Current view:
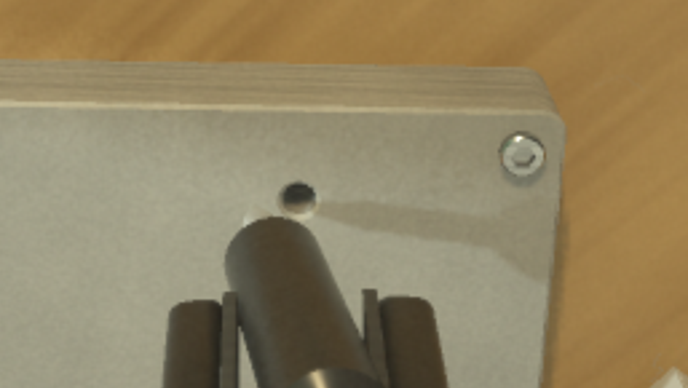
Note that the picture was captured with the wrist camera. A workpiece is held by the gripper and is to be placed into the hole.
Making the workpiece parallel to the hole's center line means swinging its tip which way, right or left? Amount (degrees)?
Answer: Right, 8 degrees
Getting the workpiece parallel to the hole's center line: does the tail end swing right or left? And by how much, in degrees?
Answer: Left, 8 degrees
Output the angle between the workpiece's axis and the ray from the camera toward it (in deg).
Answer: 23 degrees
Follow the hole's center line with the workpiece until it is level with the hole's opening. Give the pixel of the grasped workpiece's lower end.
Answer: [252, 197]
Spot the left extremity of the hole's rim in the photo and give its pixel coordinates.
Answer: [282, 201]
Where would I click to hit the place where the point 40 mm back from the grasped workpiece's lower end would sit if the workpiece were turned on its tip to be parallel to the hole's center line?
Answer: [250, 386]
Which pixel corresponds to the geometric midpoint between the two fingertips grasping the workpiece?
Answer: [300, 317]
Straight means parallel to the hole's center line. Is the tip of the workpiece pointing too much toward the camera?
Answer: No
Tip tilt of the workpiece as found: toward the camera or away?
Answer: As found, the tip is tilted 6° away from the camera.
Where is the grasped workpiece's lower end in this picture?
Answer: [252, 206]
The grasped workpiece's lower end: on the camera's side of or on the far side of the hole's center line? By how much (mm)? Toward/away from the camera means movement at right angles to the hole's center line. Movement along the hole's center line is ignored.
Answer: Camera's side, 0.6 mm
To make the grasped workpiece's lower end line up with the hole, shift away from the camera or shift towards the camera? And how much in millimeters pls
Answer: Away, 0.6 mm
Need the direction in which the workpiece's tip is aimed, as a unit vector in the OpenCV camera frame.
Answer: [-0.09, -0.27, 0.96]
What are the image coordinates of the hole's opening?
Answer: [299, 201]
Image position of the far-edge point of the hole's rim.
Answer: [299, 216]
